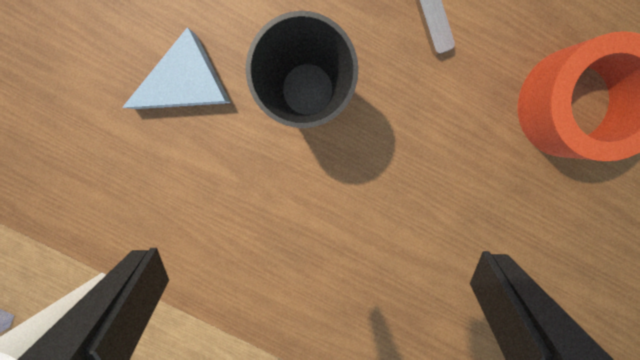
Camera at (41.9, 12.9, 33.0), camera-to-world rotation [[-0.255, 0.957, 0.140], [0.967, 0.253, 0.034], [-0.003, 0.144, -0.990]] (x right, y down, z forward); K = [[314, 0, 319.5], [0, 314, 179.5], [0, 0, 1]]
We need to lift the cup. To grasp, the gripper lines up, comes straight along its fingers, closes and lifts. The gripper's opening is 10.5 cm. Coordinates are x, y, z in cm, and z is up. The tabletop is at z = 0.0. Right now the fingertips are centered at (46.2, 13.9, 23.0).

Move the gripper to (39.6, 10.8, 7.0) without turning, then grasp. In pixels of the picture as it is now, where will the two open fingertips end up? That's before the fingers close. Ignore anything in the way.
(238, 98) and (368, 100)

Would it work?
Yes.

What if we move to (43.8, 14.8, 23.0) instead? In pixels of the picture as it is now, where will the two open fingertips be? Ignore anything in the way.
(202, 203) and (522, 206)

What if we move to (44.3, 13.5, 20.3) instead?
(194, 192) and (449, 195)

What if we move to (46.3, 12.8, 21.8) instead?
(150, 247) and (431, 250)

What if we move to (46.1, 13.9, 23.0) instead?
(164, 261) and (475, 265)
